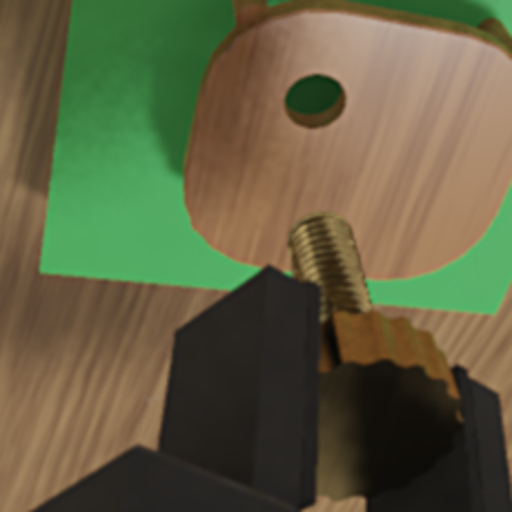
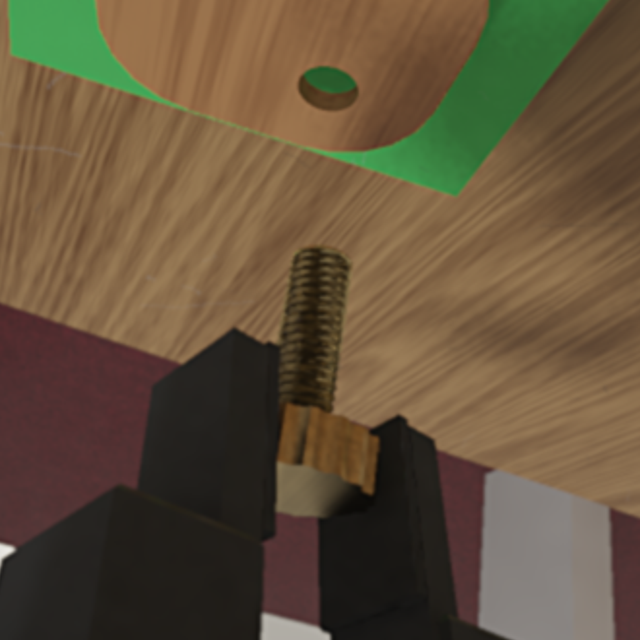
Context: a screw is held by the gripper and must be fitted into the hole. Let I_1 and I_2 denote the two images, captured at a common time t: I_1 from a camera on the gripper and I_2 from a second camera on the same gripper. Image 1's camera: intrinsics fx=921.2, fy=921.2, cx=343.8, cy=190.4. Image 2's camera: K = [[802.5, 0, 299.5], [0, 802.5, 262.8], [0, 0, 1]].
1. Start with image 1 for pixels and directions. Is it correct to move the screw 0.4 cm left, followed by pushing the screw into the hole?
Not yet. That move goes the wrong way. Shift the screw 0.4 cm right. Then push it straight in.
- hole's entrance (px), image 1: (315, 101)
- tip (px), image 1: (320, 237)
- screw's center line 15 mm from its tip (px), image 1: (337, 325)
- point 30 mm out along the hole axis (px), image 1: (352, 230)
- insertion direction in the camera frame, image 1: [-0.17, -0.58, 0.80]
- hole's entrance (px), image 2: (328, 89)
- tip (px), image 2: (322, 260)
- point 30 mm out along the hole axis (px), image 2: (292, 256)
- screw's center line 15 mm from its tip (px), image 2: (305, 368)
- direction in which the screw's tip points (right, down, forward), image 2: [0.15, -0.84, 0.52]
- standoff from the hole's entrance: 3.0 cm
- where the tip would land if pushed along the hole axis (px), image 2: (354, 91)
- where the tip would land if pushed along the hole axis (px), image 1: (288, 106)
